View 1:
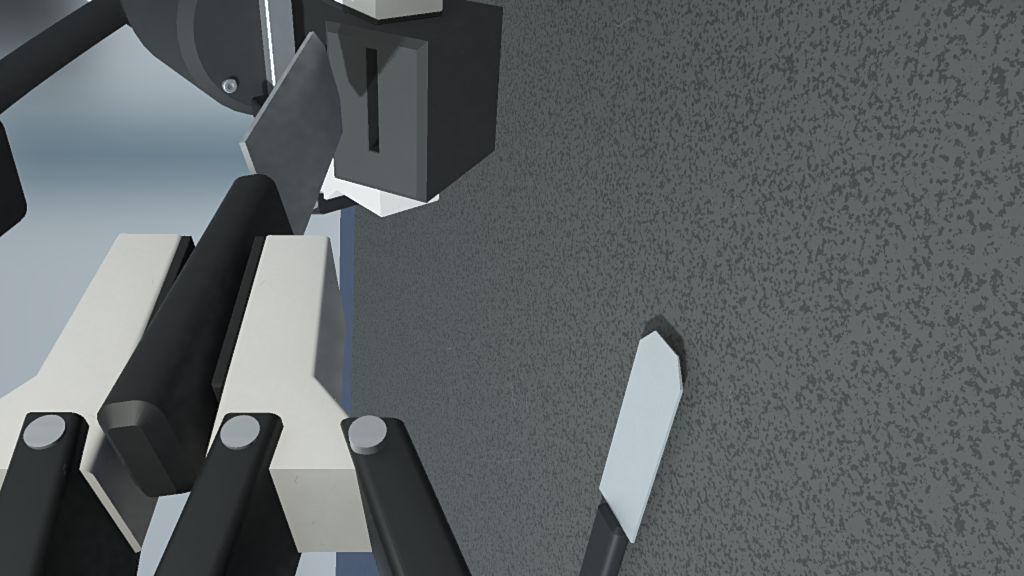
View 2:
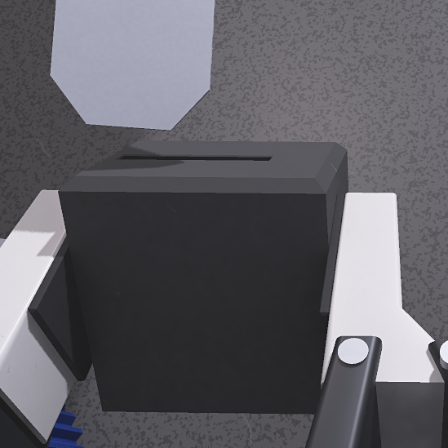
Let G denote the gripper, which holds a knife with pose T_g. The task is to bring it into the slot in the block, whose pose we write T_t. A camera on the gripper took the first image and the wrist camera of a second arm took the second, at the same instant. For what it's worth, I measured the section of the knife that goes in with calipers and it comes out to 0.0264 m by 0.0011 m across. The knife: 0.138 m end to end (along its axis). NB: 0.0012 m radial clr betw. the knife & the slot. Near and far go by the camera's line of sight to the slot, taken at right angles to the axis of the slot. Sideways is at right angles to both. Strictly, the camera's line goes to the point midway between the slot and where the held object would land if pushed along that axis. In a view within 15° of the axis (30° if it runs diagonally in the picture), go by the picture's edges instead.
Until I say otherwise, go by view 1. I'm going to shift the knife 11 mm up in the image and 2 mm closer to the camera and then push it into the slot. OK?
Not yet. That move goes the wrong way. Tilt the knife's rear end 14.0 deg up in the image and 22.2 deg farther from the camera, pivoting on its leading end. Twist it 12.5 deg clockwise, as seen from its rear end. Shift the knife 11 mm down in the image and 2 mm closer to the camera. Then guide it straight in.
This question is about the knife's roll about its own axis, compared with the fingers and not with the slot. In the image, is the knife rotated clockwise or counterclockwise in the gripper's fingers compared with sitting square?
counterclockwise
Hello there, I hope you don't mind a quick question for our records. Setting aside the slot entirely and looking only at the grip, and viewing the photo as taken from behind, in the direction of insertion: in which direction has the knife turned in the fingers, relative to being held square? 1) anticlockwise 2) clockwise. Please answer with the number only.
1
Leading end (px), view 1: (331, 73)
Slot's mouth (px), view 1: (372, 102)
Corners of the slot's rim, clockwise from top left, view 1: (365, 47), (376, 50), (378, 152), (368, 150)
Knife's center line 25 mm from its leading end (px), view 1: (314, 108)
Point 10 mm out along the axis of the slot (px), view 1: (351, 113)
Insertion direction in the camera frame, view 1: [0.41, -0.47, 0.78]
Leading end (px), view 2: (129, 127)
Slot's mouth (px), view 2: (195, 157)
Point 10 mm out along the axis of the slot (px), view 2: (188, 104)
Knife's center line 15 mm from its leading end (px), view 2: (134, 45)
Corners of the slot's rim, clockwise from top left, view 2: (116, 159), (124, 154), (272, 155), (268, 160)
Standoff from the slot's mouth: 7 mm
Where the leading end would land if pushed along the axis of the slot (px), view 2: (135, 167)
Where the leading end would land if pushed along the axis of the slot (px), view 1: (347, 66)
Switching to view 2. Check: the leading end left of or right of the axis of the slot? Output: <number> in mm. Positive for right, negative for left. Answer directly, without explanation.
-11
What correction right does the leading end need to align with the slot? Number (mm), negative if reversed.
11
